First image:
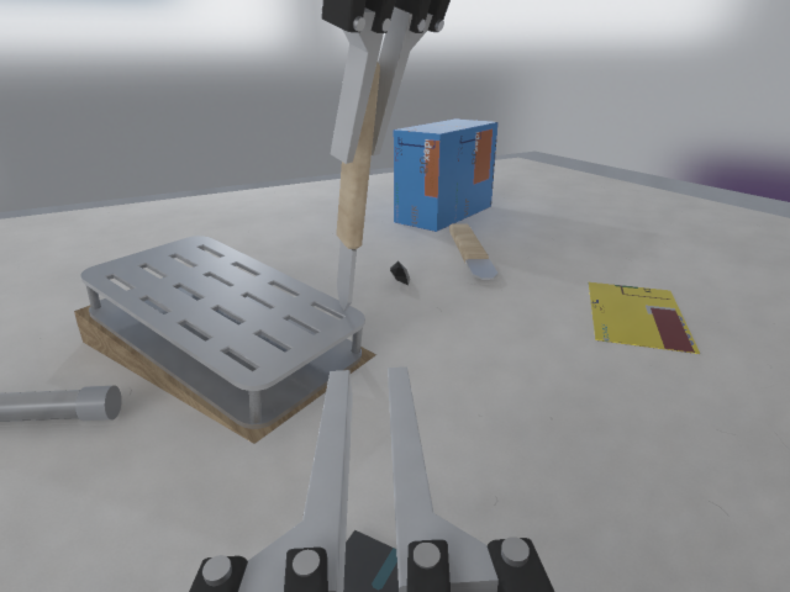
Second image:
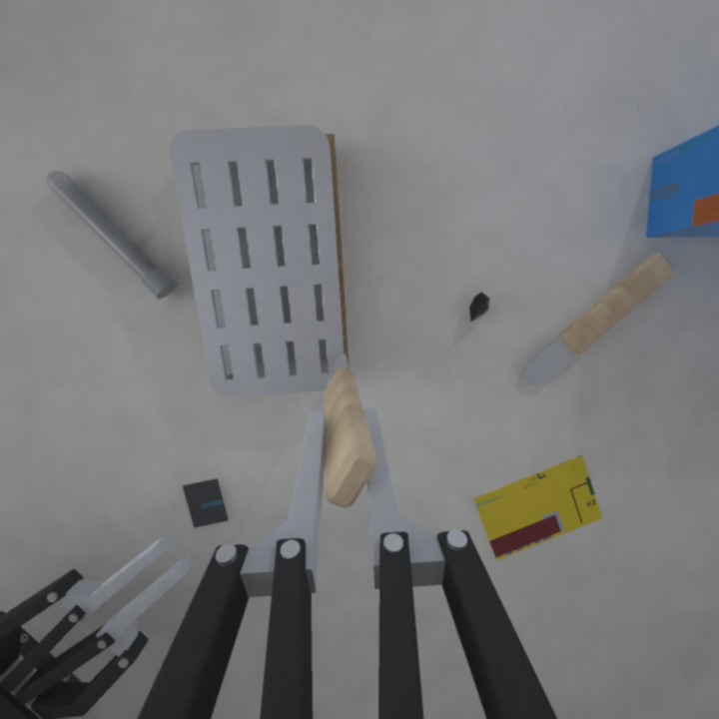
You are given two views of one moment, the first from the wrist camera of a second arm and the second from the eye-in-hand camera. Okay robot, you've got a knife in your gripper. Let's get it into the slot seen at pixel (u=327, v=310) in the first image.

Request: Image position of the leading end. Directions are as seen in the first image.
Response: (342, 307)
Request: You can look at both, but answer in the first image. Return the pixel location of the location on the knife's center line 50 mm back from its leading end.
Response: (350, 218)
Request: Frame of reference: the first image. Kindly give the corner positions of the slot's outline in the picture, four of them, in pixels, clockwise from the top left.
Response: (309, 304), (315, 301), (344, 316), (339, 319)
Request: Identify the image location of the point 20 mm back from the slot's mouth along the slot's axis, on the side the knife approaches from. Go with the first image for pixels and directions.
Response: (328, 277)
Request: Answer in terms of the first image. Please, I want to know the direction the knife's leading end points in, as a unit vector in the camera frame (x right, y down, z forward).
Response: [-0.12, 0.88, 0.46]
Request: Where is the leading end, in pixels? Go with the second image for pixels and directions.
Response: (335, 364)
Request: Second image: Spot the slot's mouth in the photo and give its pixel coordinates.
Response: (323, 356)
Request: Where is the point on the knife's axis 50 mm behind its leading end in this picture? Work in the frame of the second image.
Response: (339, 393)
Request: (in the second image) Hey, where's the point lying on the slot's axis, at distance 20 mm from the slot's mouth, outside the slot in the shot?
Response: (322, 366)
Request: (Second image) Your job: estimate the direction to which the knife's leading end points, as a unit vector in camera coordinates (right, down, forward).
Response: [-0.10, -0.26, 0.96]
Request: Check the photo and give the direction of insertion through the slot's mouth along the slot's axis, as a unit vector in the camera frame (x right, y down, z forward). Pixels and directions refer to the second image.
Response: [-0.06, -0.27, 0.96]
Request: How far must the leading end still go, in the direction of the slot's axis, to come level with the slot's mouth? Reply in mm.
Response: 1.0 mm
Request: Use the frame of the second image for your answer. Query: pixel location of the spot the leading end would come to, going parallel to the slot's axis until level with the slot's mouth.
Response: (335, 363)
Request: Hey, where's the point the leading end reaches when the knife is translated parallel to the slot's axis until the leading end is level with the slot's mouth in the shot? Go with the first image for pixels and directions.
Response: (342, 308)
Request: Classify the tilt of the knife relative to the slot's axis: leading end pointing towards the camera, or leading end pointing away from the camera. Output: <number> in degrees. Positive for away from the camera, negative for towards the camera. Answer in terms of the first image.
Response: -2
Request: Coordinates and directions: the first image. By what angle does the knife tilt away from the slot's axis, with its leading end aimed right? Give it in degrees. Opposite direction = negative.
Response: -1
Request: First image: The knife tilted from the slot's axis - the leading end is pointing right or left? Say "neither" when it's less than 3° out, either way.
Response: neither
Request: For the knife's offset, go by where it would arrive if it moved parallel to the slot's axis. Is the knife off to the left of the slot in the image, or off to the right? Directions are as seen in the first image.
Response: It's off to the right.
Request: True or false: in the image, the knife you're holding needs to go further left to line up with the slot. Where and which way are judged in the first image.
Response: True
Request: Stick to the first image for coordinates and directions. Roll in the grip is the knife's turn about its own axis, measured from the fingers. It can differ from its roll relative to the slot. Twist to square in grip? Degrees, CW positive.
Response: -32°
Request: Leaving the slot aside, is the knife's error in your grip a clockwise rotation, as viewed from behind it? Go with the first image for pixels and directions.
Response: Yes
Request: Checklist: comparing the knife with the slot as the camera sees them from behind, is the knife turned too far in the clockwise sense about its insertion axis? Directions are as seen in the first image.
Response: Yes
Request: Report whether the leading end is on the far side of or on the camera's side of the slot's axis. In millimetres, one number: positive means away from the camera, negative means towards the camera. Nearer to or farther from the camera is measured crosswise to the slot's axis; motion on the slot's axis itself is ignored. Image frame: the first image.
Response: 2.3
